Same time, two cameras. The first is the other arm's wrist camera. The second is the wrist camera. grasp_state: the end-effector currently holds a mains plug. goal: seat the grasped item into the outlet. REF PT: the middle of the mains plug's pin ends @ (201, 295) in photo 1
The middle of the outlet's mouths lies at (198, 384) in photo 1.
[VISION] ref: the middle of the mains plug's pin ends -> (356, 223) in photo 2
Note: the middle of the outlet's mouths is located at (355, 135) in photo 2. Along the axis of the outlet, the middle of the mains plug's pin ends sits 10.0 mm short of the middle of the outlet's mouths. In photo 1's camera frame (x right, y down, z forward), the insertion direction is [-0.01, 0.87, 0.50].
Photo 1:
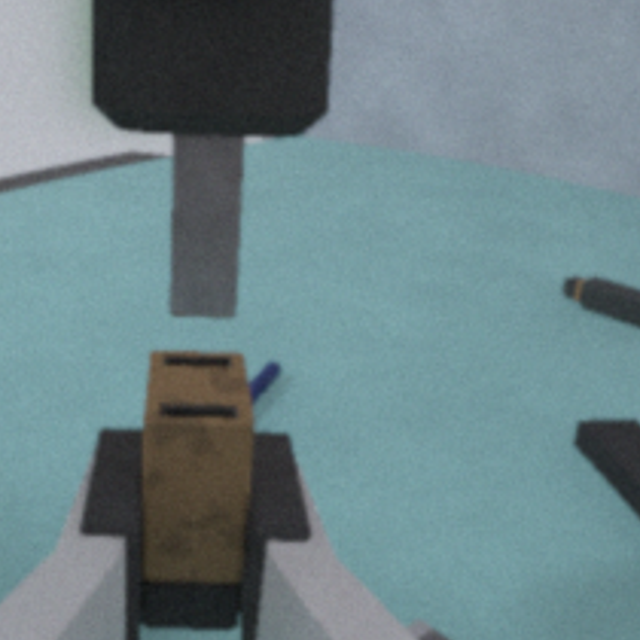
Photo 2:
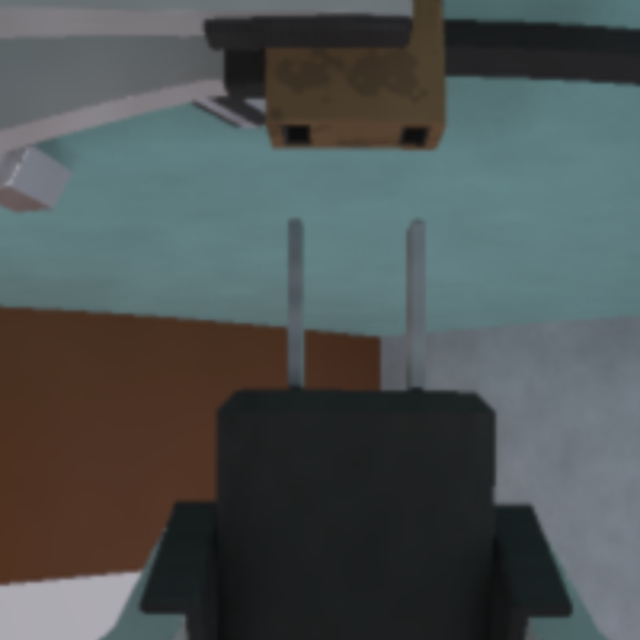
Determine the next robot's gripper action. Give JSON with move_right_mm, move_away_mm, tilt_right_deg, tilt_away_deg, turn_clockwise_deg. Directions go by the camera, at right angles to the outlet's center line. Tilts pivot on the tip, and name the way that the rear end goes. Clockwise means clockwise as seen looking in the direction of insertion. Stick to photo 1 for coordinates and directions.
{"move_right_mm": 0.0, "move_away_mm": 0.0, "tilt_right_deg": 0, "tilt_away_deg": 0, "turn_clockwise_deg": 0}
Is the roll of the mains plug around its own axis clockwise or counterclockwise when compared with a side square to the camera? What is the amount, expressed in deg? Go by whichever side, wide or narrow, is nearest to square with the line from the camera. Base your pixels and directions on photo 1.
Counterclockwise, 2°
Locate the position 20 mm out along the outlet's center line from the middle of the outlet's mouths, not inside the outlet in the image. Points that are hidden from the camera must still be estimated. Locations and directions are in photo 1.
(204, 199)
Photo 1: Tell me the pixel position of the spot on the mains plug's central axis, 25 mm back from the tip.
(209, 47)
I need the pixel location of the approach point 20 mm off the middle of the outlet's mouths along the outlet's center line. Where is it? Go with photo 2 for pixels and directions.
(356, 315)
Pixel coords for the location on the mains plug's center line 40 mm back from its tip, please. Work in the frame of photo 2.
(353, 593)
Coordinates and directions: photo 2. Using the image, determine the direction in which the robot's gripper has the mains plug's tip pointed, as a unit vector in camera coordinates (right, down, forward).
[0.00, -0.99, -0.14]
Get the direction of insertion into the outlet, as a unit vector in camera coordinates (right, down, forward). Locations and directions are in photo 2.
[0.00, -0.99, -0.14]
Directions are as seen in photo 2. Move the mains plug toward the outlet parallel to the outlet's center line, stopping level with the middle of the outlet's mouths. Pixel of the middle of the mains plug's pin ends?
(355, 135)
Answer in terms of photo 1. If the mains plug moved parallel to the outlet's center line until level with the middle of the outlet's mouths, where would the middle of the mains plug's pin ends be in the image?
(198, 384)
